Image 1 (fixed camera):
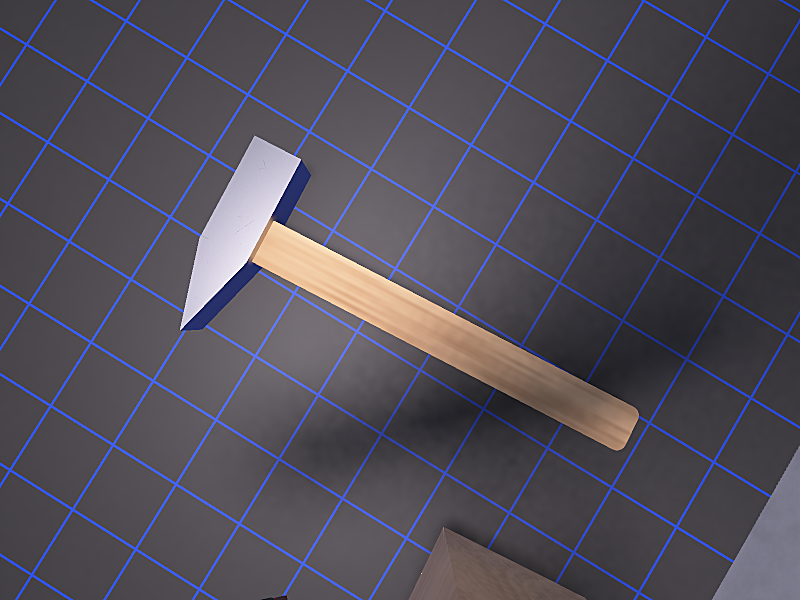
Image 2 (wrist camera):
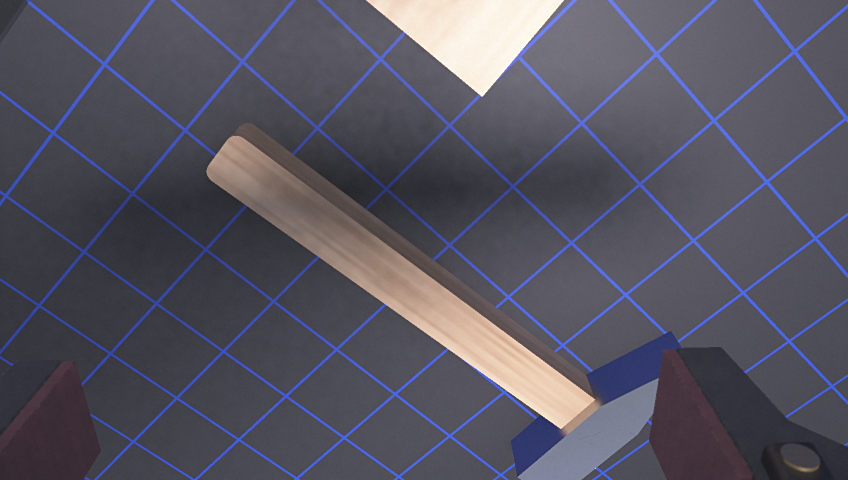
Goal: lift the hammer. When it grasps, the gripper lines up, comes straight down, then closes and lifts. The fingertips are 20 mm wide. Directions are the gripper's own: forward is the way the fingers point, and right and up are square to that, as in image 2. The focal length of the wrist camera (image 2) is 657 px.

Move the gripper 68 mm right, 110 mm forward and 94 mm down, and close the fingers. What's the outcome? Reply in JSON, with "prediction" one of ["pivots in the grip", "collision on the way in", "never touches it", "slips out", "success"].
{"prediction": "success"}
